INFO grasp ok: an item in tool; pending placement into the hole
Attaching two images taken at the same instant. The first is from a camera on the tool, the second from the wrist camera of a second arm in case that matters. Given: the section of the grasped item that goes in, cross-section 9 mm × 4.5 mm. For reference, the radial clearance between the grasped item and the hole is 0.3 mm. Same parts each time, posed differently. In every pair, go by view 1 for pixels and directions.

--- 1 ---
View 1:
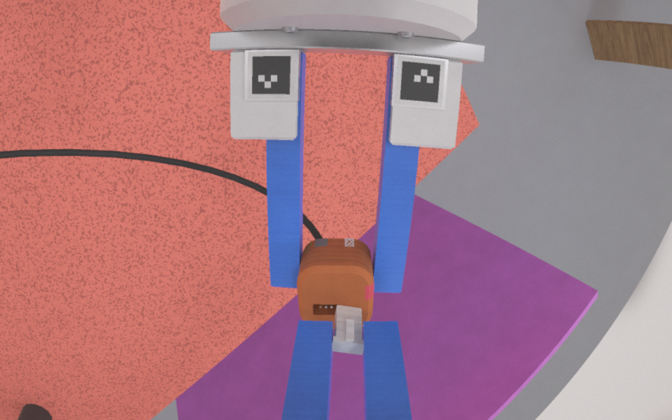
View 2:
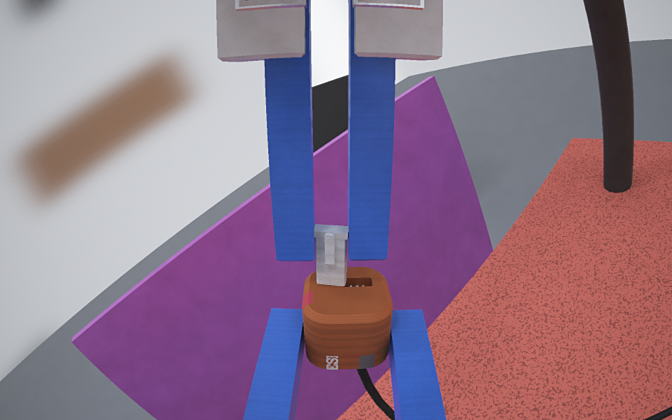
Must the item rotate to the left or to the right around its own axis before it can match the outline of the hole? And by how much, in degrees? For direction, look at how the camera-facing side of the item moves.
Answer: 10 degrees left
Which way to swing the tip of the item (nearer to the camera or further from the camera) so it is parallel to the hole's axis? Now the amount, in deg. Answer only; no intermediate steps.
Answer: 0 degrees
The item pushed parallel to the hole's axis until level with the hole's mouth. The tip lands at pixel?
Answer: (348, 310)

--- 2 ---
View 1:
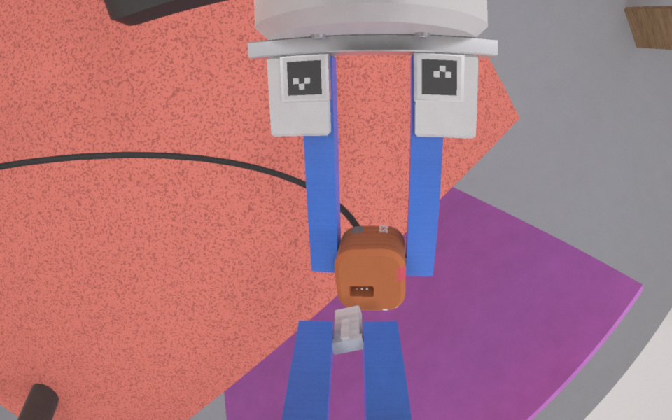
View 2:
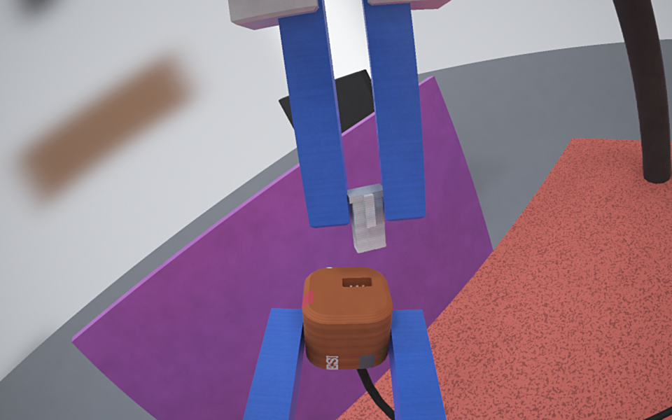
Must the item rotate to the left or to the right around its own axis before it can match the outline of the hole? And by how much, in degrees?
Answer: 12 degrees right
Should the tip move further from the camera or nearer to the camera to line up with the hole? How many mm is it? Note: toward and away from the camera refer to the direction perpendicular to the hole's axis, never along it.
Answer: 0.5 mm nearer
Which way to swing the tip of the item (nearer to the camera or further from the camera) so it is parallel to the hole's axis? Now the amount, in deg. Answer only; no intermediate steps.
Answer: 5 degrees nearer
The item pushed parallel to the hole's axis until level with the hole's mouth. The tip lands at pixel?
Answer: (352, 291)

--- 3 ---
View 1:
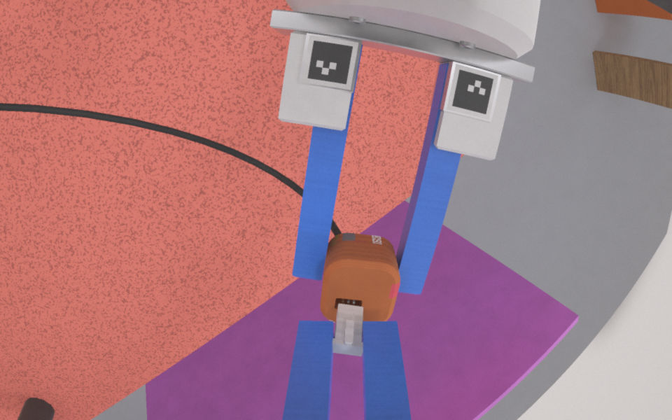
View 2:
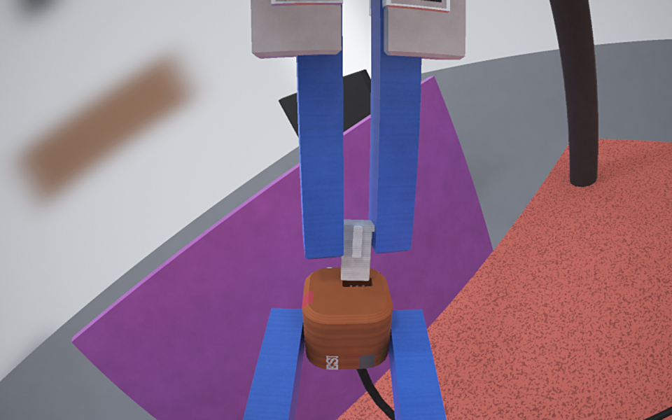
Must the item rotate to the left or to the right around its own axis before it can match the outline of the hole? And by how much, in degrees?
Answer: 2 degrees left
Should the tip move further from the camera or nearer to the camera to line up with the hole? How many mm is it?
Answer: 1.3 mm nearer
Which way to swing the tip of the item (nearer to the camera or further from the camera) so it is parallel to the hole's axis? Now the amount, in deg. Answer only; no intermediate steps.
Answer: 6 degrees further
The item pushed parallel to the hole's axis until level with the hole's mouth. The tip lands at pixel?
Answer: (350, 307)

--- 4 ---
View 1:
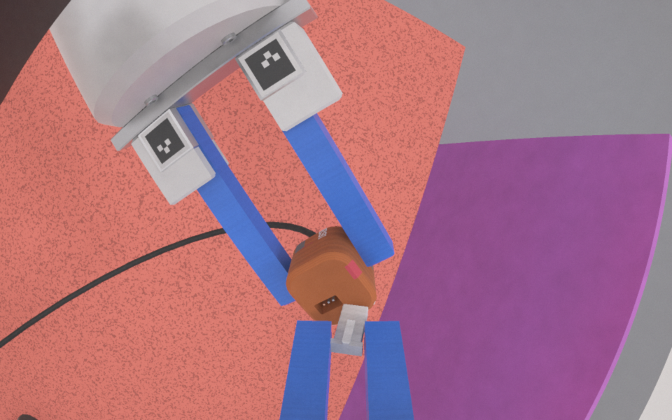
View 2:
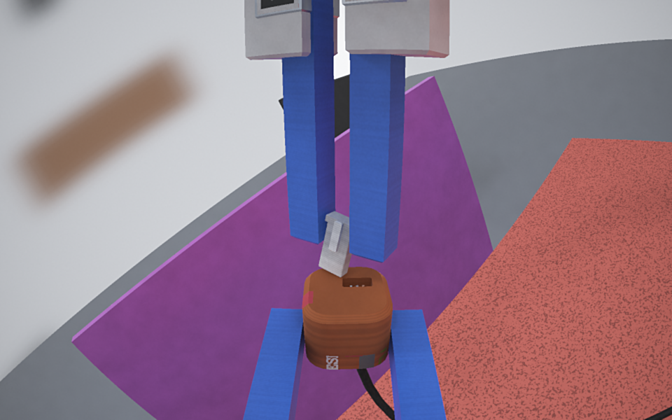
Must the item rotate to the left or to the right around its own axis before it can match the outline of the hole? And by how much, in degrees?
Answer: 33 degrees left
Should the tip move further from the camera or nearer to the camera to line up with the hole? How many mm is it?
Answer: 0.7 mm nearer
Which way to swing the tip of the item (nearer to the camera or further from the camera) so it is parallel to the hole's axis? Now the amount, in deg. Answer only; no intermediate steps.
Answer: 6 degrees further
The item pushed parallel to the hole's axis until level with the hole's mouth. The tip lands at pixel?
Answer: (355, 307)

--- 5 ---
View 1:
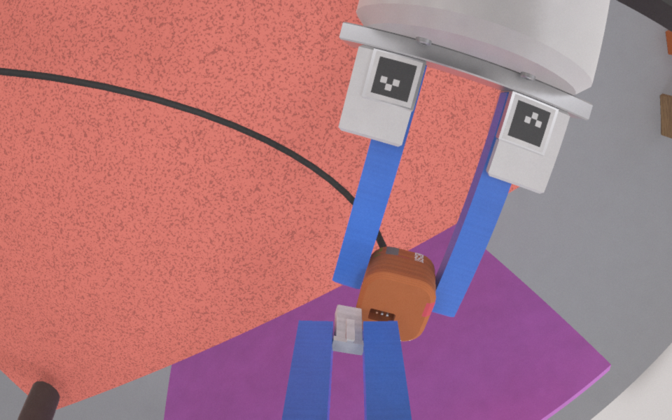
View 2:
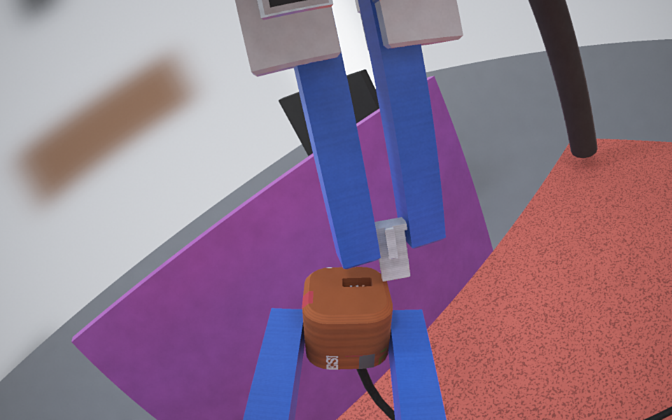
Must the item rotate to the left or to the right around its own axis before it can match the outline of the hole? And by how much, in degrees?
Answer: 2 degrees left
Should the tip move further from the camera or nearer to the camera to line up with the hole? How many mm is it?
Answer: 0.6 mm further
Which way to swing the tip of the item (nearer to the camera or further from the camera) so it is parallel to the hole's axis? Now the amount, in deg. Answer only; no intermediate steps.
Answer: 1 degree further
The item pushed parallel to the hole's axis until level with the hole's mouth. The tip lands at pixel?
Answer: (349, 307)
